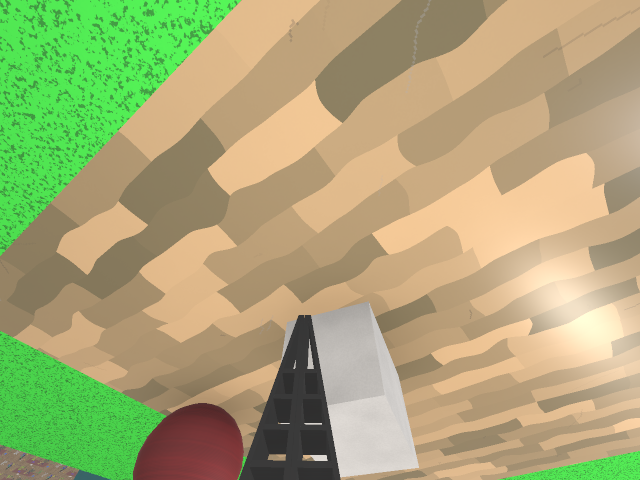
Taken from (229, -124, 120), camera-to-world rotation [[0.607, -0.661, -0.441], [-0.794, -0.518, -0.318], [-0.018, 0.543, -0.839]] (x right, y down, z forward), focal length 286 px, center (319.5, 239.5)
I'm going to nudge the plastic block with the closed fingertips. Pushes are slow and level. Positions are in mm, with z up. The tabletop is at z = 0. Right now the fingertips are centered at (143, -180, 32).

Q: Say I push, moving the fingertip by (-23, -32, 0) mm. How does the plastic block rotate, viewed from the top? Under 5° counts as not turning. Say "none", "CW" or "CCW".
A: none
